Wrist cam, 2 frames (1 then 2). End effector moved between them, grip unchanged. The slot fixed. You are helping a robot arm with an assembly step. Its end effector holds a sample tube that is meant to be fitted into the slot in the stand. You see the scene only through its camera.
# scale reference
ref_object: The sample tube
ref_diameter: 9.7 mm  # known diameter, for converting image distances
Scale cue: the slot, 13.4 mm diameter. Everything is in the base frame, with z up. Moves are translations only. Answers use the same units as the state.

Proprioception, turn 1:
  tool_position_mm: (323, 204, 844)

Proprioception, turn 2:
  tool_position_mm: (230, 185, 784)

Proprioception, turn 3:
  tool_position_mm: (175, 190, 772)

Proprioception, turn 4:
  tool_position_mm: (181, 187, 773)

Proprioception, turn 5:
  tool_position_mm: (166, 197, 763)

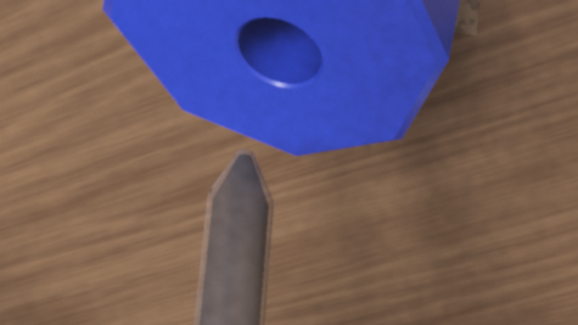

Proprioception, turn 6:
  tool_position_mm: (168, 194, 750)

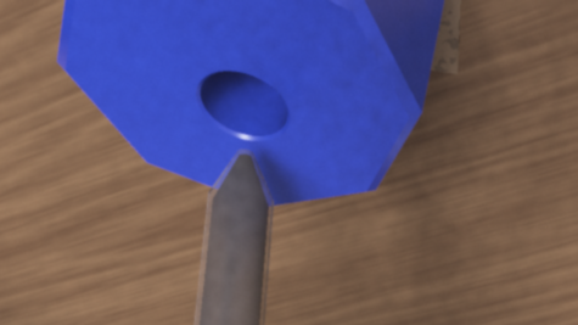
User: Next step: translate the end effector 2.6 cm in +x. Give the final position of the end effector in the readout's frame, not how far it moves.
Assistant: (194, 194, 750)
